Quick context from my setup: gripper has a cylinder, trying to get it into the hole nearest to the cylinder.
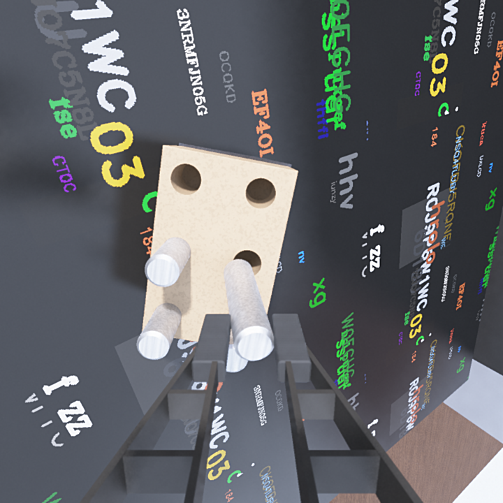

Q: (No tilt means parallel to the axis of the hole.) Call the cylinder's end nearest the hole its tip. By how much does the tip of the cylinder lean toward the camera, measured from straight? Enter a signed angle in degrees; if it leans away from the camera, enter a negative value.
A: 6°

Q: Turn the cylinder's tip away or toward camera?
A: away

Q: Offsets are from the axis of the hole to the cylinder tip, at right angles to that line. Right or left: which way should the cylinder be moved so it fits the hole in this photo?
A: right

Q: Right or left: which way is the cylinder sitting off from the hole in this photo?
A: left

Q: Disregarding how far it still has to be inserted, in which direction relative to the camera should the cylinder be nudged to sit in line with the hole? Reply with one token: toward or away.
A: toward

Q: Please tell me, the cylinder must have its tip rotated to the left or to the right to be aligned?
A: To the right.

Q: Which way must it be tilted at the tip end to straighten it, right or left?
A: right
